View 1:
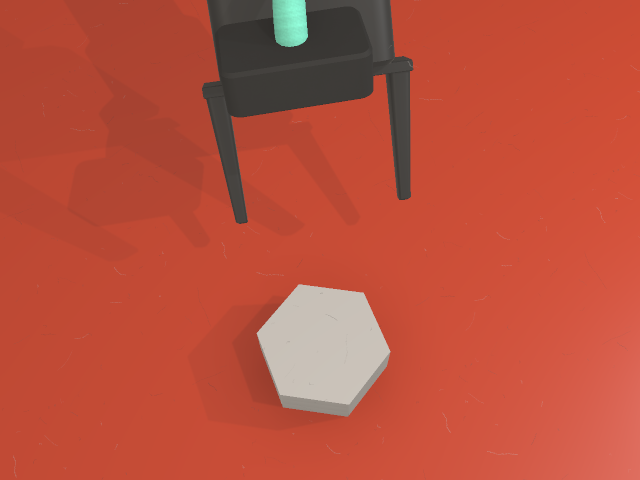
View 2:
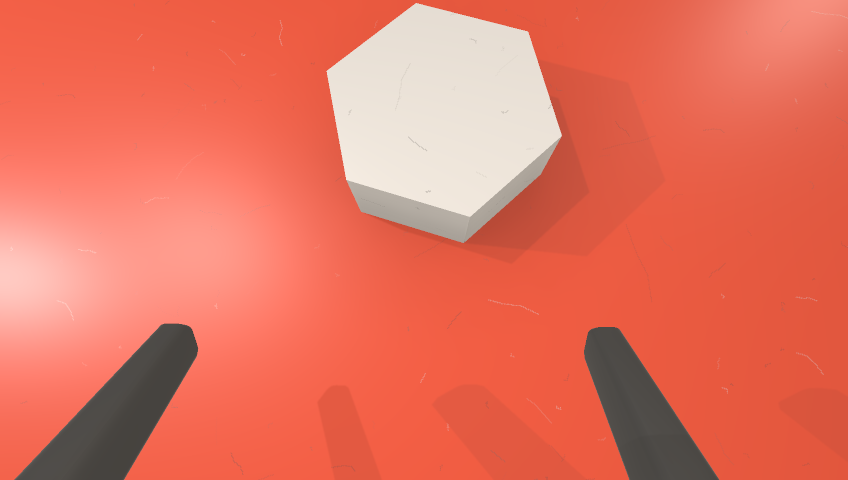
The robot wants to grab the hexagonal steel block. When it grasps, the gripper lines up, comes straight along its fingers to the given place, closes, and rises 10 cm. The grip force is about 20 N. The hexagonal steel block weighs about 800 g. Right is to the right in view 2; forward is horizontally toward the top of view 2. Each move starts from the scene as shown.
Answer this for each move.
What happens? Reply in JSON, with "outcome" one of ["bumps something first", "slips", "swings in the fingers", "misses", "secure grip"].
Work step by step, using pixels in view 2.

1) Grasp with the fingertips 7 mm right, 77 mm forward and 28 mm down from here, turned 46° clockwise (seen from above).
Open fingertips: (337, 24) and (522, 195)
Their height above the table: 19 mm
Way in: clear.
The fingers overlap it by 18 mm from their tips.
Width at the pads: 64 mm
Once gripped, the pads press on it head-on.
Weight: about 800 g
Center of mass: (440, 126)
The pads can hold that.
Answer: {"outcome": "secure grip"}

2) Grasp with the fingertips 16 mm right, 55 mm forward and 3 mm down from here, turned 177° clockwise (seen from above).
Open fingertips: (289, 129) and (624, 115)
Their height above the table: 45 mm
Way in: clear.
Between the pads: nothing. They close 18 mm to the side of it.
Answer: {"outcome": "misses"}

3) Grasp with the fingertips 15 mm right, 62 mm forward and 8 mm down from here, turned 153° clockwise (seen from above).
Open fingertips: (303, 179) and (585, 47)
Their height above the table: 40 mm
Way in: clear.
Between the pads: nothing. They close 11 mm short of it.
Answer: {"outcome": "misses"}

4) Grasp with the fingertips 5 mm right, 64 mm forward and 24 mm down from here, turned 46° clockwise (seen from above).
Open fingertips: (323, 46) and (518, 230)
Their height above the table: 24 mm
Way in: clear.
The fingers overlap it by 12 mm from their tips.
Width at the pads: 64 mm
Once gripped, the pads press on it head-on.
Weight: about 800 g
Center of mass: (440, 126)
The pads can hold that.
Answer: {"outcome": "secure grip"}
